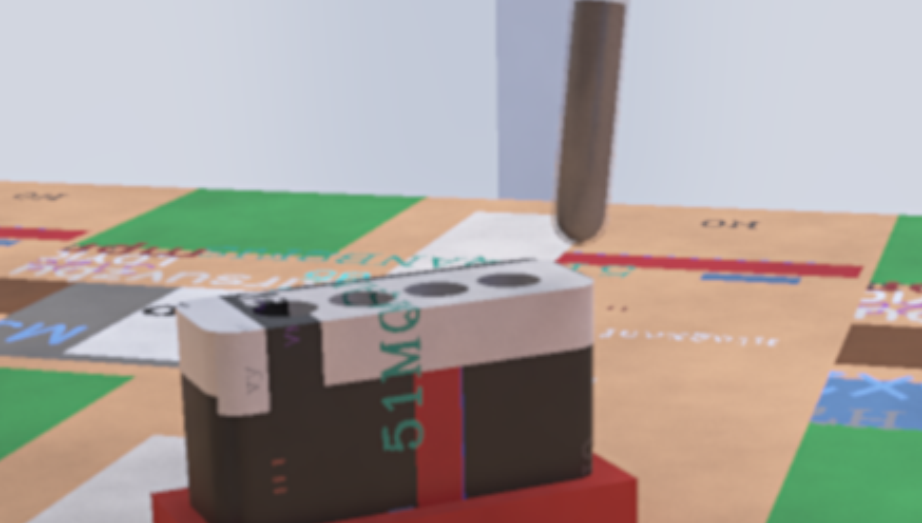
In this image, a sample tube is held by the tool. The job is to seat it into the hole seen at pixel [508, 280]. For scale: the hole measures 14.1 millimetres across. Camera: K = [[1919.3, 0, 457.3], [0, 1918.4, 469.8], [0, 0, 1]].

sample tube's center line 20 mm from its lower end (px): [586, 150]
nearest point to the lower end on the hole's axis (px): [508, 236]
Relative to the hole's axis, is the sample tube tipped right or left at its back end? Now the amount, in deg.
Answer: 5 degrees right
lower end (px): [577, 244]
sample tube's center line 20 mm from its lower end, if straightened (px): [577, 149]
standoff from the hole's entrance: 9.6 mm
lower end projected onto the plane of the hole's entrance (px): [577, 289]
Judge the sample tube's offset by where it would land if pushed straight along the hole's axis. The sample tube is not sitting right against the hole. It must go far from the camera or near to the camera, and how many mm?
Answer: Far from the camera, by 9.3 mm.
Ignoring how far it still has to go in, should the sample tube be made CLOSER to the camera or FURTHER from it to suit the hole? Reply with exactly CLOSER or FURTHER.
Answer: FURTHER
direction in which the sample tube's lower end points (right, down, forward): [-0.07, 0.93, 0.36]
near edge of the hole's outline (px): [508, 287]
